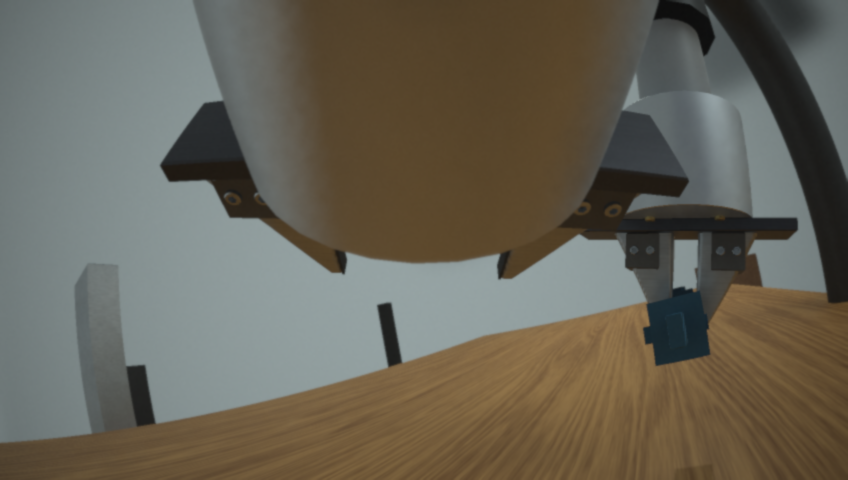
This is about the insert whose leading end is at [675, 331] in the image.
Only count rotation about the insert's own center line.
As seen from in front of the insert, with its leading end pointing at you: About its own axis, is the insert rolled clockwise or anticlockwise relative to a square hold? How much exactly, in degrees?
16 degrees anticlockwise

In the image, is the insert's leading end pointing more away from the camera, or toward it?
toward

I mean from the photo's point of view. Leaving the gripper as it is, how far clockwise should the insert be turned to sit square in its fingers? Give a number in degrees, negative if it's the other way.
16

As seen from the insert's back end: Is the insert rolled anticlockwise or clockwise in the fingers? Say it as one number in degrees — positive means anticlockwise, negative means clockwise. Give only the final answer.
-16
